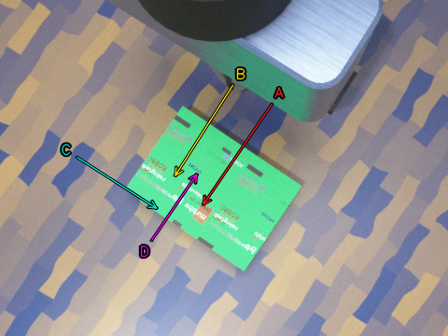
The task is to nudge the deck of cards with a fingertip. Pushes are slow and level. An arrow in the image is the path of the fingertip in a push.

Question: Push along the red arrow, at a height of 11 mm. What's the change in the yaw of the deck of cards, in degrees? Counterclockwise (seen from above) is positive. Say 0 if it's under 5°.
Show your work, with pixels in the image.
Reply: The push goes from (272, 103) to (203, 204).
In the image, it goes mostly down.
The center of mass is at (214, 189).
The push's line passes through the center of mass.
Pushing down, through the center of mass, slides it with almost no turn.
Answer: 0
